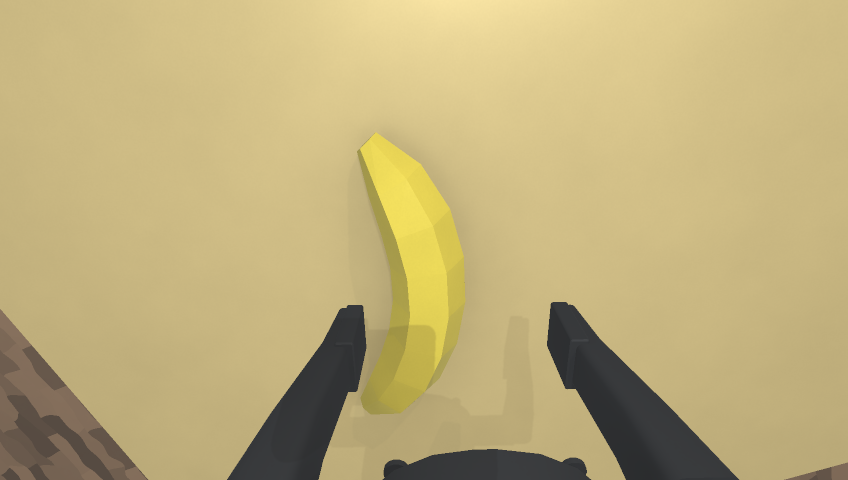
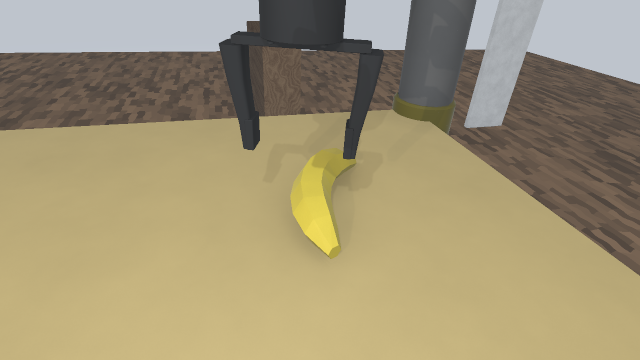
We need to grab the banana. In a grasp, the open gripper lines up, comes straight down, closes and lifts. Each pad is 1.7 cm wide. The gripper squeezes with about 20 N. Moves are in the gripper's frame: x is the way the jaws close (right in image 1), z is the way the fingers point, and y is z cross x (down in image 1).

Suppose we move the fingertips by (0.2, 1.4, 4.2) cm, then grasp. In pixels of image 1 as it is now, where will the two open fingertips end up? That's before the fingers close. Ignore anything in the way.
(381, 304) and (527, 302)

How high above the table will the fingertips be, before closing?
1.1 cm

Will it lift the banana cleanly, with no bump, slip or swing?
Yes.

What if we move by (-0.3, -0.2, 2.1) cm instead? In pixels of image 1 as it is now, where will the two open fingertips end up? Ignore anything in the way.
(364, 296) and (529, 294)

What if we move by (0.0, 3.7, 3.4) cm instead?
(379, 355) and (524, 353)
